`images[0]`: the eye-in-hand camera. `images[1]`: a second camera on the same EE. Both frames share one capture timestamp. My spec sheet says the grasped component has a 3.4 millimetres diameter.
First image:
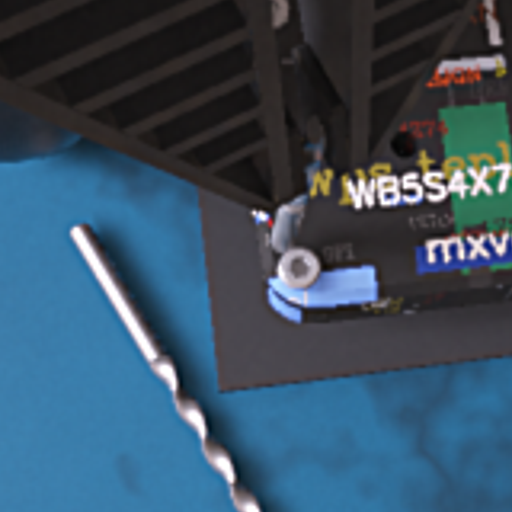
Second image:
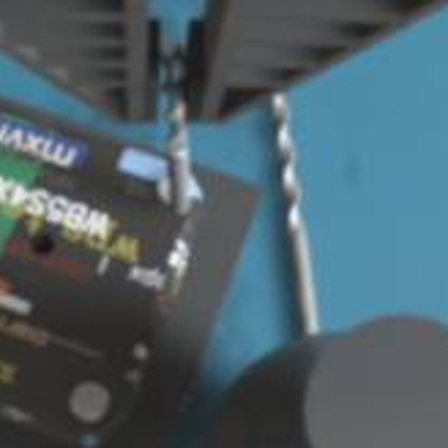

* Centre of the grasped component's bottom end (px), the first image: (282, 241)
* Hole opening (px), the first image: (404, 144)
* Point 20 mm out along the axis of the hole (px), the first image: (416, 104)
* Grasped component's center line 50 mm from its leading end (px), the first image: (310, 144)
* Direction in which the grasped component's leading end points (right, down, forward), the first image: [-0.18, 0.20, 0.96]
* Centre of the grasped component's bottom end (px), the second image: (179, 206)
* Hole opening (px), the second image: (42, 244)
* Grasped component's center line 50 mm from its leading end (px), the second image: (171, 66)
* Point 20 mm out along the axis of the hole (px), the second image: (33, 204)
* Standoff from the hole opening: 3.9 mm
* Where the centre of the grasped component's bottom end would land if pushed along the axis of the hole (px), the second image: (178, 213)
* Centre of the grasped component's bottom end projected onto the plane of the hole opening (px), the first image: (282, 246)
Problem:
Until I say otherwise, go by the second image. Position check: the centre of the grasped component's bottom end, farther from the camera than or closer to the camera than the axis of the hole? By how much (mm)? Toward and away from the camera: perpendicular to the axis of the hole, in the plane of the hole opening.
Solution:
Farther, 4.3 mm
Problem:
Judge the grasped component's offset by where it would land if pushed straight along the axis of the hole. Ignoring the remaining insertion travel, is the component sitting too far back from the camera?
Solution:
Yes.
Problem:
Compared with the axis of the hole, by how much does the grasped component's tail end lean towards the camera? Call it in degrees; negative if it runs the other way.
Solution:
-1
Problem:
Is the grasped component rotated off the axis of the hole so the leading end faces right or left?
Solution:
Right
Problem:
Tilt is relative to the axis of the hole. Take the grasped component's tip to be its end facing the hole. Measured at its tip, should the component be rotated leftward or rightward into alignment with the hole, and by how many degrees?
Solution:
Leftward, 3°
